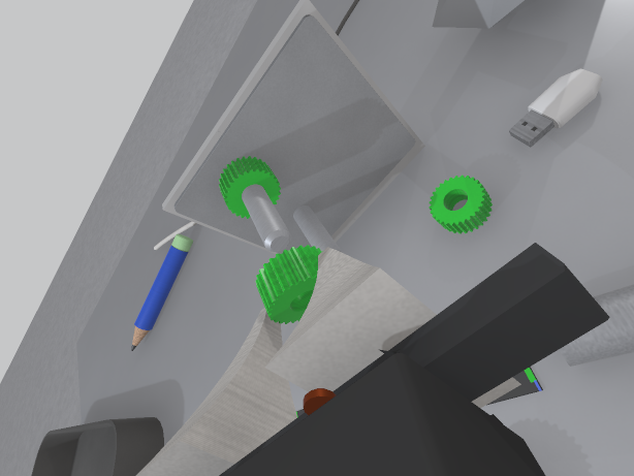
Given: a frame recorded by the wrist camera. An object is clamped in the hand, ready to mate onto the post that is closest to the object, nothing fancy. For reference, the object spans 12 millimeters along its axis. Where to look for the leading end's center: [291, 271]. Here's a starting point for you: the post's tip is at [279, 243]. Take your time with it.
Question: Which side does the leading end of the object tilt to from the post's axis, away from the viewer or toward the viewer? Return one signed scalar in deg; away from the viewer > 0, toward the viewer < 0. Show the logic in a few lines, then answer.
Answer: Leading end at [291, 271]
10 mm back along its center line: [302, 294]
If it were straight, that would be at [302, 292]
The difference has a component of 2.0 px away from the viewer
At about 1.8 px/mm, that's 2.0 / 1.8 = 1.1 mm
Its tail end leans asin(1.1 / 10) = 6° that way, so its leading end points toward the viewer
=> -6
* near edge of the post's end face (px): [276, 237]
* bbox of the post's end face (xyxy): [270, 236, 288, 251]
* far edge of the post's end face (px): [282, 249]
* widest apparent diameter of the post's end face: 19 px
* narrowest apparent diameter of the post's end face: 14 px
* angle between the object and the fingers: 31°
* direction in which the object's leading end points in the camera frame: [-0.41, -0.71, 0.58]
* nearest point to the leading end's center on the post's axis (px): [294, 271]
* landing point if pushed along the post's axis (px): [276, 243]
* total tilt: 6°
